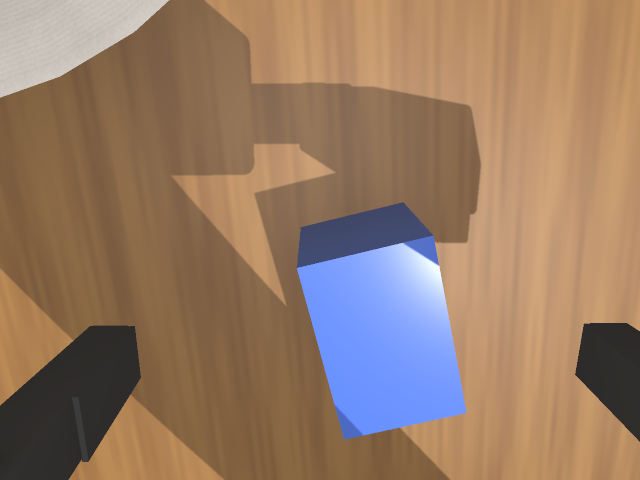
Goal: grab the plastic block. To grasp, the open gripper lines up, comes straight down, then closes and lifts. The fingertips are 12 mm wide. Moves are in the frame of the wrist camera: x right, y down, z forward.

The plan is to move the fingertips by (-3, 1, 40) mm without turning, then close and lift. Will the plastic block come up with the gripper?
Yes.

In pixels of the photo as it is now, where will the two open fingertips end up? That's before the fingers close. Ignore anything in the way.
(180, 324) and (497, 322)
